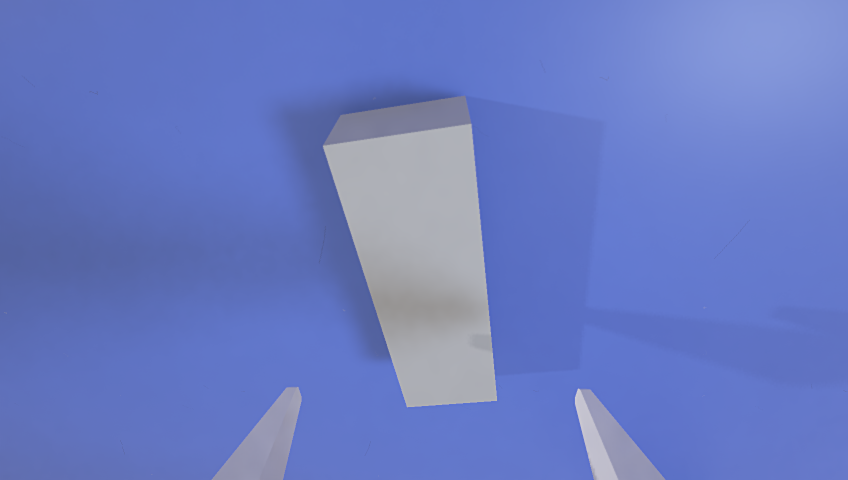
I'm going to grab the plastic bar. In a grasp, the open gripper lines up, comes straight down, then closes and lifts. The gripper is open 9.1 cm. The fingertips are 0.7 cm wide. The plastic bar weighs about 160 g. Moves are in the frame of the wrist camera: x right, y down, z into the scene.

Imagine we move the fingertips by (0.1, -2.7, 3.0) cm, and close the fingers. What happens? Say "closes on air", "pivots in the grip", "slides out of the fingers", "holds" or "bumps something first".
holds

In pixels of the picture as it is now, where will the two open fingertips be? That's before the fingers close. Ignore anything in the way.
(326, 297) and (551, 297)

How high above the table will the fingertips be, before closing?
2.3 cm
